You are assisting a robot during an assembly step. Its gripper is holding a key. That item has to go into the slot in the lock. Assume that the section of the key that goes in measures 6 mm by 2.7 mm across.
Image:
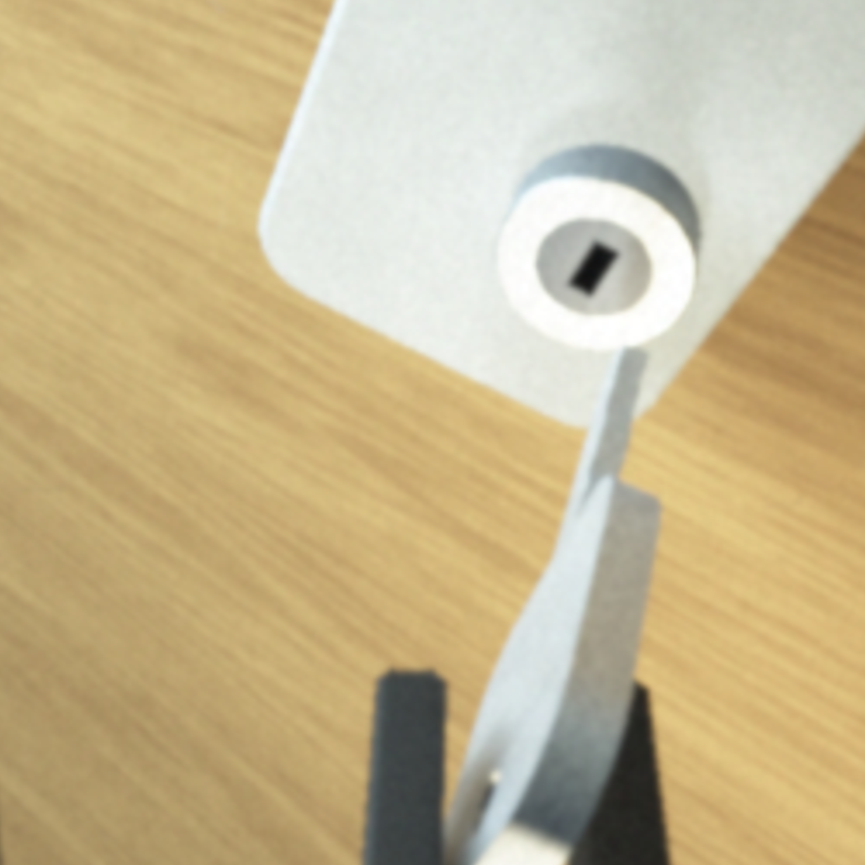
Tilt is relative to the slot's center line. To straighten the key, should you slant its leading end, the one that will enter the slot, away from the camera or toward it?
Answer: toward
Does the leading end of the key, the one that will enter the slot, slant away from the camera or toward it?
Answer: away
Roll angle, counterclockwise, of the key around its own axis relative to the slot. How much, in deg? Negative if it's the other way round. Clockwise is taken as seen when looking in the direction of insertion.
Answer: 6
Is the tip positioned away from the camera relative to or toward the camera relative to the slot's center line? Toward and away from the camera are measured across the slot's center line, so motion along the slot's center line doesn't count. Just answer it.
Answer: away
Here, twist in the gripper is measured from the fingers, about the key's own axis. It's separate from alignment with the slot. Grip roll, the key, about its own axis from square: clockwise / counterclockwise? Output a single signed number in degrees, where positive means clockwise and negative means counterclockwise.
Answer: 15
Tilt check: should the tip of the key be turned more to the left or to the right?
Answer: left
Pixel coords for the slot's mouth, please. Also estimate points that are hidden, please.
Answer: (593, 268)
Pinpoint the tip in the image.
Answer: (630, 352)
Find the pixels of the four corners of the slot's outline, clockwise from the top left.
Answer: (595, 238), (621, 252), (591, 297), (566, 284)
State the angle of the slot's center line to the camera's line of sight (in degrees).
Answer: 34 degrees
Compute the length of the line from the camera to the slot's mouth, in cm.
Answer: 10.6 cm
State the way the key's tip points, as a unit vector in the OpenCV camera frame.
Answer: [0.25, -0.53, 0.81]
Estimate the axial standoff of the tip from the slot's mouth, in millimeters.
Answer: 2.6 mm
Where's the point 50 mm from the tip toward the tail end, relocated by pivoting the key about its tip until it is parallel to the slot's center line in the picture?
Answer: (541, 821)
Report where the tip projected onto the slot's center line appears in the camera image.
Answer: (589, 283)
